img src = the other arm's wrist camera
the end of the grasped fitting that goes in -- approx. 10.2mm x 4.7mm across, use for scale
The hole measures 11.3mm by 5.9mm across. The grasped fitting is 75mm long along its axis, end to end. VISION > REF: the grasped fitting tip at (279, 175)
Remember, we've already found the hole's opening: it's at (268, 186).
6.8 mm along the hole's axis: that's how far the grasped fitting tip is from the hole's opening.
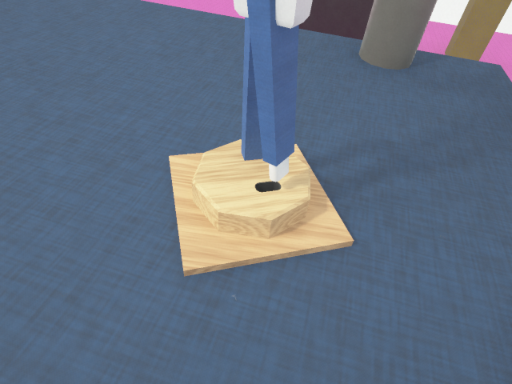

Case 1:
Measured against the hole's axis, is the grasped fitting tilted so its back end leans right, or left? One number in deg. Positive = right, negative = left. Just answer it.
-9
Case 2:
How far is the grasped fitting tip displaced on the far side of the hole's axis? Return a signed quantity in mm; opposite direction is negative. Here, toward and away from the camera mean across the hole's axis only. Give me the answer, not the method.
0.8
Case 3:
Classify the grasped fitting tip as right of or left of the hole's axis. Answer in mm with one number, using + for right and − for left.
4.1
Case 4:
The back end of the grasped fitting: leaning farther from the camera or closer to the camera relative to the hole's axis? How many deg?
0°
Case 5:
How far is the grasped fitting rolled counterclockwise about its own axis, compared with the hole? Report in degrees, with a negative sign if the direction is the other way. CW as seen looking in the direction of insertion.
35
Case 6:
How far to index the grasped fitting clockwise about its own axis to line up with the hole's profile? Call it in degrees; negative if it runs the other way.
35
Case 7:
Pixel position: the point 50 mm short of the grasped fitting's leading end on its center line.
(275, 56)
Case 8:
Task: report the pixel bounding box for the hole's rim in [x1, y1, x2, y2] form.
[255, 181, 280, 191]
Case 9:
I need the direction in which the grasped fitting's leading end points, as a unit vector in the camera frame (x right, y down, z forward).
[0.07, 0.73, 0.68]
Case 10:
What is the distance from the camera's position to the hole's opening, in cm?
14.5 cm
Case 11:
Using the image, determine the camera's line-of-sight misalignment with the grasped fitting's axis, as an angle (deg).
51°
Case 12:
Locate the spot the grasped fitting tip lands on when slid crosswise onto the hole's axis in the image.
(269, 174)
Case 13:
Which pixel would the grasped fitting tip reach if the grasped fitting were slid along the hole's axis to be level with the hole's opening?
(277, 186)
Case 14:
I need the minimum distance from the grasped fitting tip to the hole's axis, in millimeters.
4.2 mm
